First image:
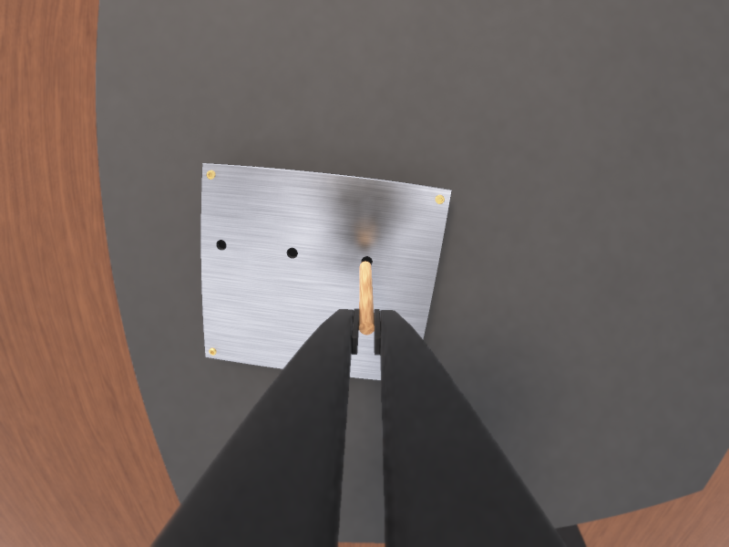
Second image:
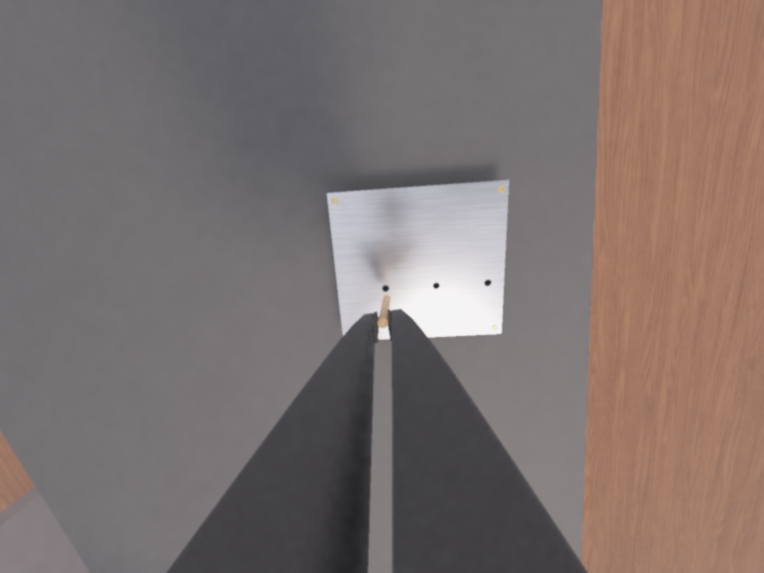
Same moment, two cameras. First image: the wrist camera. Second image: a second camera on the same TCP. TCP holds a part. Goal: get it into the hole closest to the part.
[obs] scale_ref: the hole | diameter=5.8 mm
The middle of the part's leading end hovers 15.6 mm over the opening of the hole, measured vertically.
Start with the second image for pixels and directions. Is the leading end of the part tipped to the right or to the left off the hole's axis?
Right
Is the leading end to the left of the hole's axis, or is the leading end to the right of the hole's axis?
Right
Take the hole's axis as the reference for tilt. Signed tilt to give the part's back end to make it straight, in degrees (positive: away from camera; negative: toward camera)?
+4°
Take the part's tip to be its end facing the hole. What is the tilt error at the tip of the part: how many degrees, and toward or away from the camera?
4° away from the camera
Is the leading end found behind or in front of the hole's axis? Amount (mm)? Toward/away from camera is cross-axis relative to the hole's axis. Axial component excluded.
Behind, 2.6 mm
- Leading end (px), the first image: (365, 266)
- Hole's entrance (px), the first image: (366, 261)
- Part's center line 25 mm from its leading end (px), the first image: (366, 291)
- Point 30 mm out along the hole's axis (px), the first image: (366, 283)
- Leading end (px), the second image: (386, 298)
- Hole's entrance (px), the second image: (385, 288)
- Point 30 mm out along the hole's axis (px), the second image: (384, 301)
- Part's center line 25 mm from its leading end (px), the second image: (385, 308)
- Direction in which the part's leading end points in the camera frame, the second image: [0.05, -0.20, 0.98]
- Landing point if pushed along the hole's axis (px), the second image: (387, 291)
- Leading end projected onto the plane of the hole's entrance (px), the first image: (365, 256)
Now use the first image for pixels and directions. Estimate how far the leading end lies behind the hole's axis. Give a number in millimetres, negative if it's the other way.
-2.8
